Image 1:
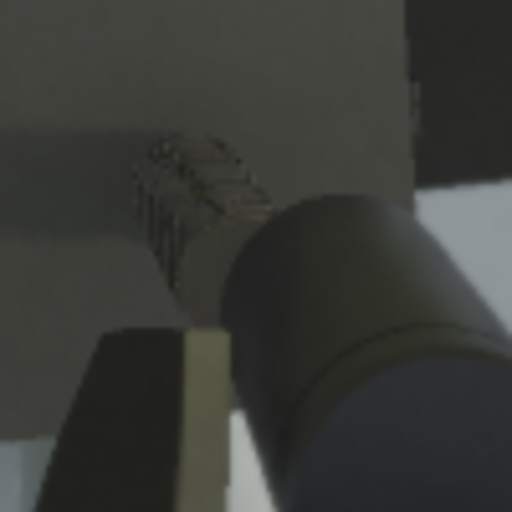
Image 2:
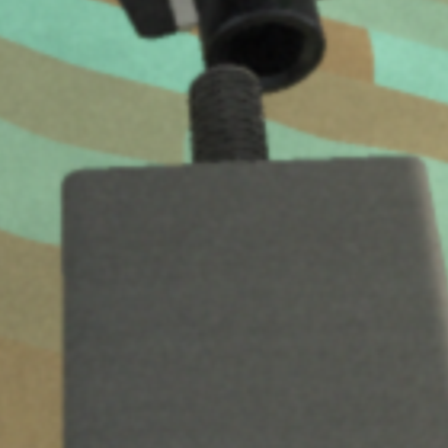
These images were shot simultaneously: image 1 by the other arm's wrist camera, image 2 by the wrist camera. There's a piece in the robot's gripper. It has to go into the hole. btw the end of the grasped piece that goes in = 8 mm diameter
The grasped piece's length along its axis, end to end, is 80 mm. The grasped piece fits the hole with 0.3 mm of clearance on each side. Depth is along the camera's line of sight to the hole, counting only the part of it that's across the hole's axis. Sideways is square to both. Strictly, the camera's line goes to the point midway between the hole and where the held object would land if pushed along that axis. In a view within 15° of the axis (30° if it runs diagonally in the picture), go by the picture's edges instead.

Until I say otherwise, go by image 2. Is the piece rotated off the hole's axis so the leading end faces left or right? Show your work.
Leading end at (223, 88)
30 mm back along its center line: (246, 339)
If it were straight, that would be at (266, 337)
The difference has a component of 19.7 px left
At about 11.16 px/mm, that's 19.7 / 11.16 = 1.8 mm
Its tail end leans asin(1.8 / 30) = 3° that way, so its leading end points right
So: Right

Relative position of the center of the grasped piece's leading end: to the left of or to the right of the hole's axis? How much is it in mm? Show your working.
Leading end at (223, 88), hole at (264, 56)
Gap along the axis ≈ 3.1 mm
Pushed straight in, it lands at (220, 67)
Its miss has a component of 45.9 px left
Scale that way ≈ 9.36 px/mm
Offset = 45.9 / 9.36 = 4.9 mm
So: Left, 4.9 mm
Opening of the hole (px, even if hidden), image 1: (339, 313)
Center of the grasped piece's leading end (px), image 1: (244, 284)
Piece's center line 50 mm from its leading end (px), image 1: (138, 102)
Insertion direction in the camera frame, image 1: [0.11, 0.02, -0.99]
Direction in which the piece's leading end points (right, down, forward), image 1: [0.17, 0.03, -0.99]
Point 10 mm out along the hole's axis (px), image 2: (279, 127)
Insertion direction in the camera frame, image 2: [-0.07, -0.75, 0.66]
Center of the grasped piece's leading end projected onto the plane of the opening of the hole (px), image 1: (251, 301)

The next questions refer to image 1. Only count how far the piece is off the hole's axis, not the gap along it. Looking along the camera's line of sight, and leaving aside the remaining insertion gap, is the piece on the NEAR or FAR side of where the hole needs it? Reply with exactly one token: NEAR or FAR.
NEAR
